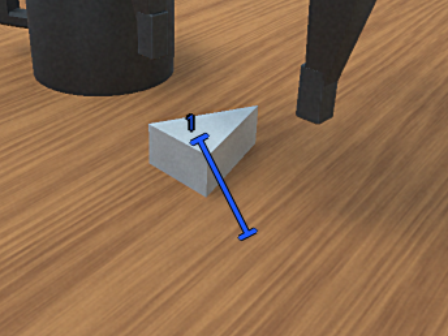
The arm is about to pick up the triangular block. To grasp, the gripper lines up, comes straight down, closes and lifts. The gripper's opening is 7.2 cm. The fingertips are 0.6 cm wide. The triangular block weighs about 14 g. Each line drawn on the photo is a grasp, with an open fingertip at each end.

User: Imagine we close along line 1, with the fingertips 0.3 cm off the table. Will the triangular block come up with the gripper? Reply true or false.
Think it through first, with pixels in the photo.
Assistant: Open fingertips: [199, 139] and [247, 234]
Way in: clear.
The fingers overlap it by 1.6 cm from their tips.
Width at the pads: 2.5 cm
Once gripped, the pads press on it about 20° from head-on.
Weight: about 14 g
Center of mass: [205, 147], 0.3 cm horizontally from the middle of where it's gripped
The pads can hold that.
Answer: true
